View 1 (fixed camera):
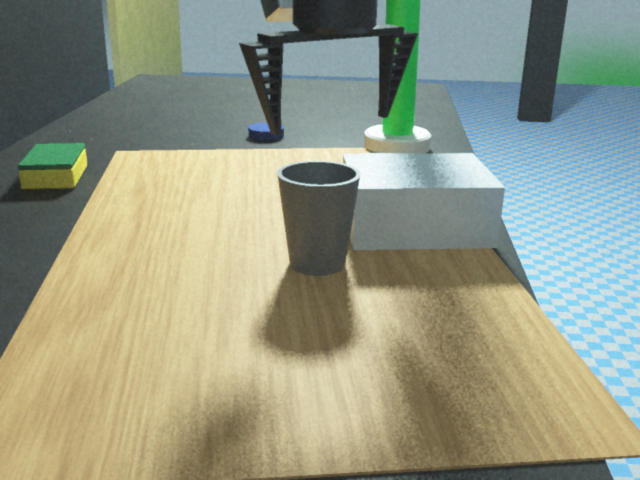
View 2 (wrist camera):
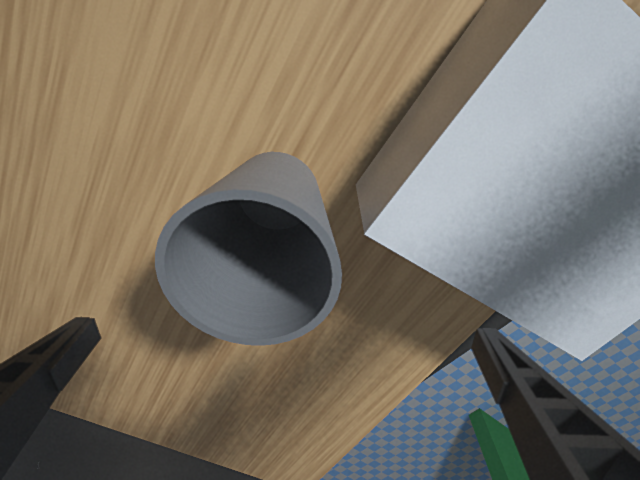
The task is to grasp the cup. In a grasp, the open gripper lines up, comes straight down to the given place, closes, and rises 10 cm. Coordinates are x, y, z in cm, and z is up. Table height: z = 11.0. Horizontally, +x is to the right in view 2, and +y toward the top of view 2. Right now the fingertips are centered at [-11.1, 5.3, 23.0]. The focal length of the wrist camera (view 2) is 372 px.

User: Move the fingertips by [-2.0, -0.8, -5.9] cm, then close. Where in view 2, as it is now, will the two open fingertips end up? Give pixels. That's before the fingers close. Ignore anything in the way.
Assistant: [132, 246] and [373, 252]

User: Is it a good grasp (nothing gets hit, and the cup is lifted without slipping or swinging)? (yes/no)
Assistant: yes
